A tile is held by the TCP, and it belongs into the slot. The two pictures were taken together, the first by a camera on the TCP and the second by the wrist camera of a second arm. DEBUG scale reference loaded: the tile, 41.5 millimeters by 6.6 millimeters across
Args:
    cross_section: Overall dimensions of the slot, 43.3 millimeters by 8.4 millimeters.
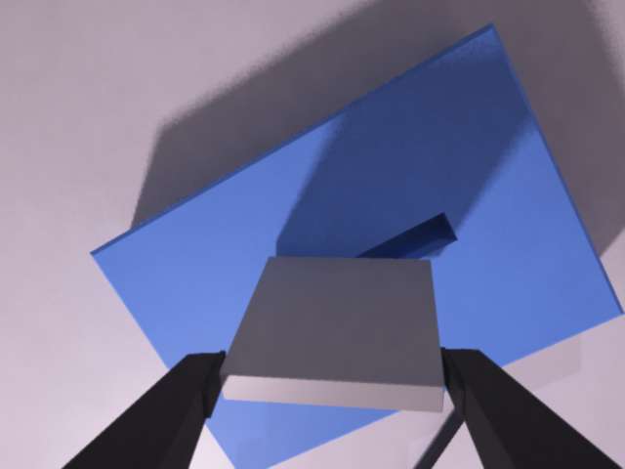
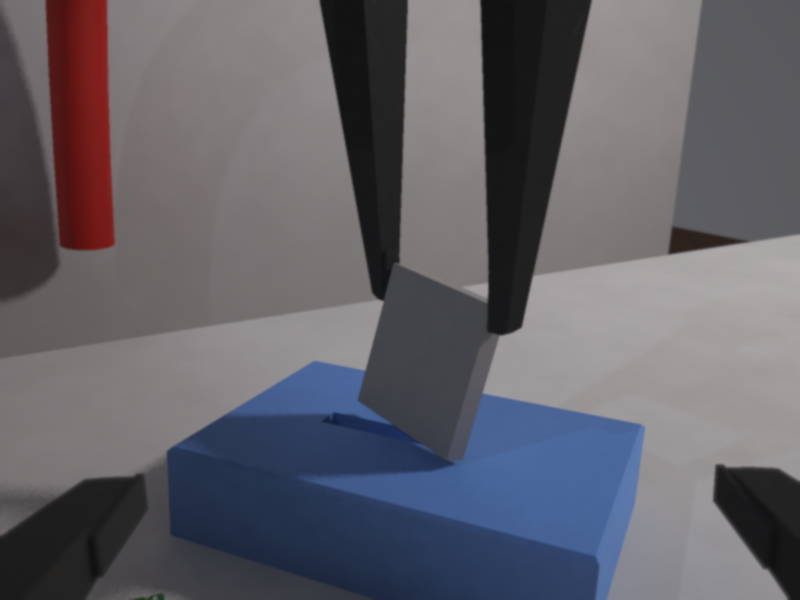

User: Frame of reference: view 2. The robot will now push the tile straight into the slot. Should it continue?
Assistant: No. Swing the tile's back end 12° left and 5° to the near side, pivoting on its leading end. Twist it 27° counterclockwise, as seen from its back end. Move the tile 0.48 cm left and 0.55 cm to the far side. Then push it straight in.
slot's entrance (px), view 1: (375, 263)
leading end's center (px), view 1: (348, 268)
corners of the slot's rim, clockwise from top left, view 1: (297, 285), (443, 211), (458, 239), (312, 311)
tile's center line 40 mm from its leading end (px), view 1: (331, 376)
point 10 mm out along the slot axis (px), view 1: (377, 275)
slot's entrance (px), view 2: (390, 430)
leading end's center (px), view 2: (407, 428)
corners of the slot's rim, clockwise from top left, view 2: (320, 421), (333, 411), (463, 440), (454, 452)
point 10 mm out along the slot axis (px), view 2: (392, 400)
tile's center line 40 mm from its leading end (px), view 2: (443, 298)
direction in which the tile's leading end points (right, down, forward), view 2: [-0.26, 0.95, 0.18]
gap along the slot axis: 0.35 cm
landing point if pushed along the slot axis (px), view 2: (406, 439)
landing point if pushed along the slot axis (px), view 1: (348, 264)
